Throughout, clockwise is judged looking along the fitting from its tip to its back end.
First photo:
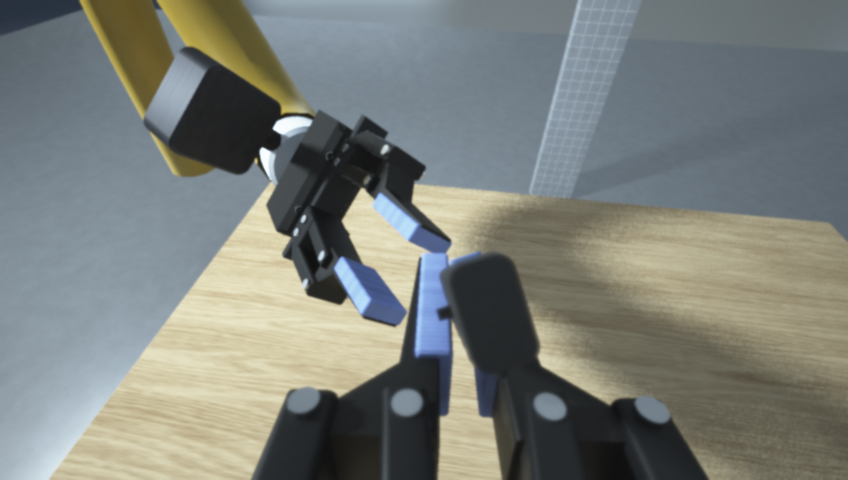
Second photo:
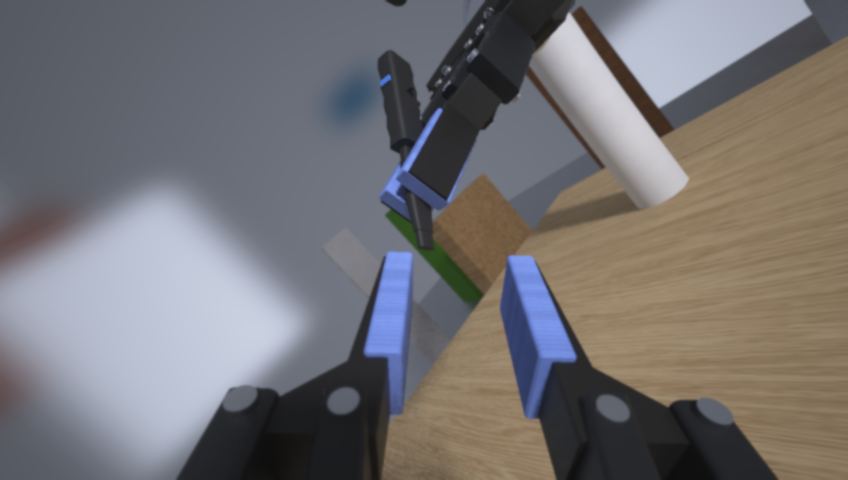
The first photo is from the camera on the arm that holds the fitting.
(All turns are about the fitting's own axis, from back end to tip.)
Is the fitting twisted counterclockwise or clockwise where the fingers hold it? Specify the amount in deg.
18.5° clockwise
